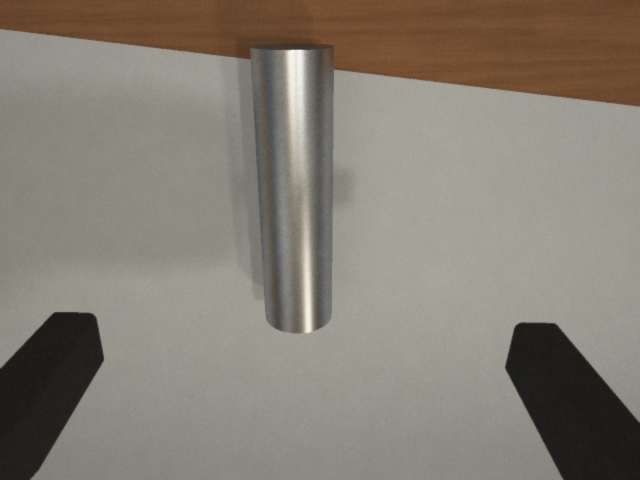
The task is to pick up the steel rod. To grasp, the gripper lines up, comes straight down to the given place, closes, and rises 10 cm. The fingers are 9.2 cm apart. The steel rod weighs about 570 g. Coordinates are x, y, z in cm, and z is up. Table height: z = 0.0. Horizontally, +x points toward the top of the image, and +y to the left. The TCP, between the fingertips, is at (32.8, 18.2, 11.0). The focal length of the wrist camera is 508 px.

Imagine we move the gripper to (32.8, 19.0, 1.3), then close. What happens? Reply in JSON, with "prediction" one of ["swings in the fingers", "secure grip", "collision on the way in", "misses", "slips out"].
{"prediction": "secure grip"}

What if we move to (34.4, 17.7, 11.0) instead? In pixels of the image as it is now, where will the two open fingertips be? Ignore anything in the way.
(113, 276) and (547, 286)

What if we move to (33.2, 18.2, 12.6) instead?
(64, 374) and (540, 384)

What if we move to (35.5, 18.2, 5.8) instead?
(151, 155) and (463, 164)

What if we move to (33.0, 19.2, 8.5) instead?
(95, 276) and (441, 285)

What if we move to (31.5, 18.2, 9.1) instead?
(135, 338) and (478, 346)

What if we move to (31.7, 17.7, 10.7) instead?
(137, 369) and (521, 377)
